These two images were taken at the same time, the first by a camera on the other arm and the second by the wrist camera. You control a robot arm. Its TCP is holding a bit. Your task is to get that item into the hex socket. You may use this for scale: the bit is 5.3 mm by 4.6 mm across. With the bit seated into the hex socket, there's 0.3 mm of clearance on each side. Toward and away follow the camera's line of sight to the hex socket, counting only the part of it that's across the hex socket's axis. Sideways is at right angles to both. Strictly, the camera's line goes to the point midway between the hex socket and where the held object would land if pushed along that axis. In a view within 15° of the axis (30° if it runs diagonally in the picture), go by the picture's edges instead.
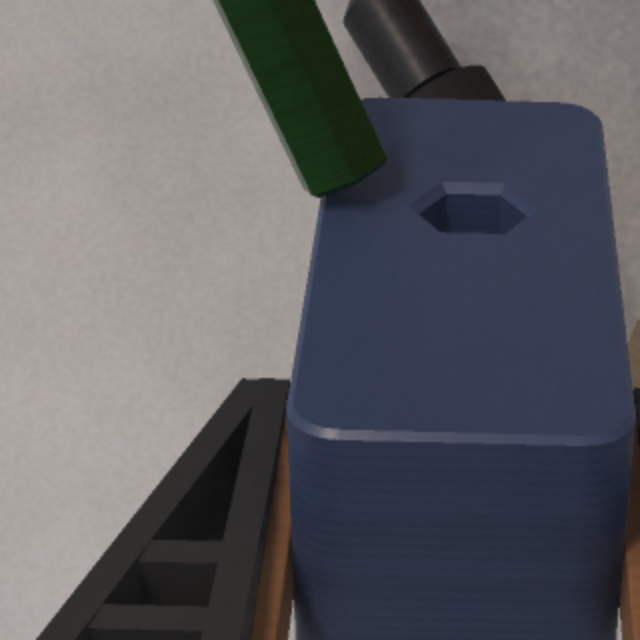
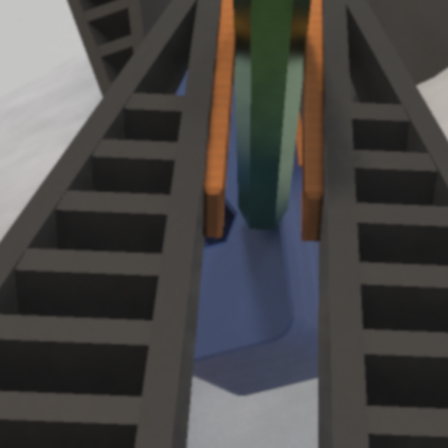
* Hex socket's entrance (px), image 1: (473, 207)
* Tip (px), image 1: (347, 178)
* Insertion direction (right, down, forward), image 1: [-0.03, 0.82, 0.58]
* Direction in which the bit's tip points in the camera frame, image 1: [0.39, 0.83, 0.40]
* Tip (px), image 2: (262, 209)
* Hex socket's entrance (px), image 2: (208, 221)
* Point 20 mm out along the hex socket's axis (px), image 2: (113, 159)
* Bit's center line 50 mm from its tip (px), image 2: (270, 37)
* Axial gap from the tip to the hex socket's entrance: 1.1 mm
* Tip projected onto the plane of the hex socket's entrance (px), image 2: (267, 212)
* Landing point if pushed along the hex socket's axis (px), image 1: (347, 196)
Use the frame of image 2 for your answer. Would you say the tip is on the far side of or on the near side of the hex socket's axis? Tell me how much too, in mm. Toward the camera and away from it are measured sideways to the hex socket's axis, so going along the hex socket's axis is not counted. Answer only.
Near side, 5.4 mm
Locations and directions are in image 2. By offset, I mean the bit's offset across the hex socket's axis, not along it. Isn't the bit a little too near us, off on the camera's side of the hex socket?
Yes
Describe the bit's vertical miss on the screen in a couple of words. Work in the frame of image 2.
Too far up
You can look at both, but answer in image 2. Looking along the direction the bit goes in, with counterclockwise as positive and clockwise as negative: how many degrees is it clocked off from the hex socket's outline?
-11°
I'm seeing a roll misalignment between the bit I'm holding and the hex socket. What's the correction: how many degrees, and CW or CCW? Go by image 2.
11° CCW
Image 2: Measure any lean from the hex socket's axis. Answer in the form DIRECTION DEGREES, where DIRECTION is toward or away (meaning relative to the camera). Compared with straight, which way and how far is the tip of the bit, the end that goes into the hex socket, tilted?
away 24
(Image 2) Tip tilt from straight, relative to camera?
24° away from the camera.
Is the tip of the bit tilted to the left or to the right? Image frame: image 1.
The tip is tilted to the right.
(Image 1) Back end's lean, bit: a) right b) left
b
